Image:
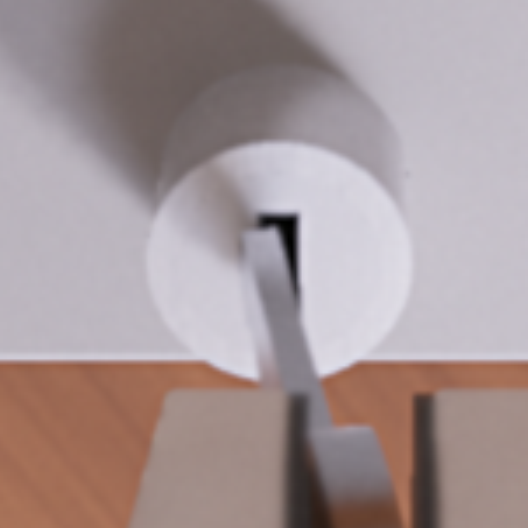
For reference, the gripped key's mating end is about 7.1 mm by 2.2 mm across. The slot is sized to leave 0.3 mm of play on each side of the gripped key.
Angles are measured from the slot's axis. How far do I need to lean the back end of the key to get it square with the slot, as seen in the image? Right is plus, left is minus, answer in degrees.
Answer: -9°

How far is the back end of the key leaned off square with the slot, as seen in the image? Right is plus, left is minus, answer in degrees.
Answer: 9°

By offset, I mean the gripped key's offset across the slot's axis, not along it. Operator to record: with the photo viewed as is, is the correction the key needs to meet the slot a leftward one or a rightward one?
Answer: Rightward

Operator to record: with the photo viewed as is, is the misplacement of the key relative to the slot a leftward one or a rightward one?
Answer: Leftward
